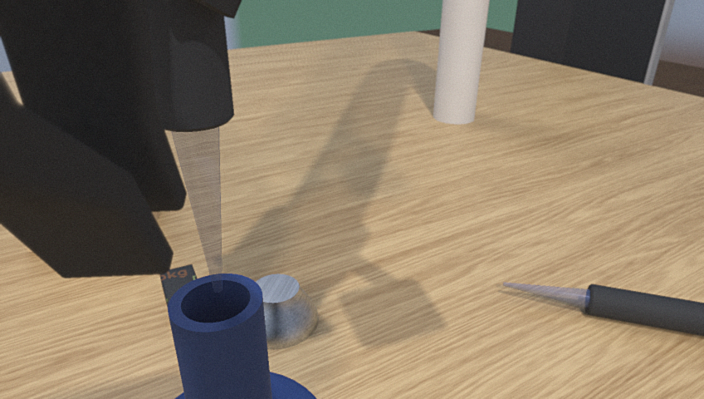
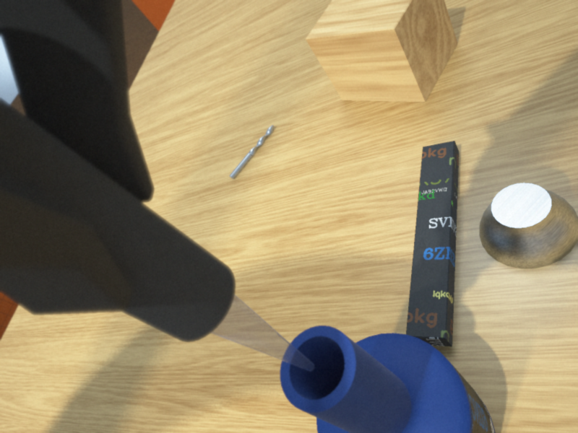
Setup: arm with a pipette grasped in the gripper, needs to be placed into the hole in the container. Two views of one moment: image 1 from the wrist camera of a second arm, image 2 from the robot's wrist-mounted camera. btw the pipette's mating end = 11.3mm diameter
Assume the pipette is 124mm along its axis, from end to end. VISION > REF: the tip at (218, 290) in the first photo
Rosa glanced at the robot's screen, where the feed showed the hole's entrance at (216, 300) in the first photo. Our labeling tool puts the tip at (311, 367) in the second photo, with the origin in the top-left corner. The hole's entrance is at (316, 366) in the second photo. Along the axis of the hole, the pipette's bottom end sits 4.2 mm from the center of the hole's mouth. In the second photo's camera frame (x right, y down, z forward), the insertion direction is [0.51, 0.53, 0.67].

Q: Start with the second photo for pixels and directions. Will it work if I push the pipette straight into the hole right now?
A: Yes. It's lined up and straight, so slide it straight in.
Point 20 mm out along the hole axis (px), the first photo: (207, 239)
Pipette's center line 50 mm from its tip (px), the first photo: (193, 115)
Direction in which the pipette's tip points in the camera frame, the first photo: [0.00, 0.89, 0.45]
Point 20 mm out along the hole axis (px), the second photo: (281, 345)
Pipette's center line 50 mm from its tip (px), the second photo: (200, 299)
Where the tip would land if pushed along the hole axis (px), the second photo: (317, 371)
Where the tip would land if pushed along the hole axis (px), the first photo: (219, 302)
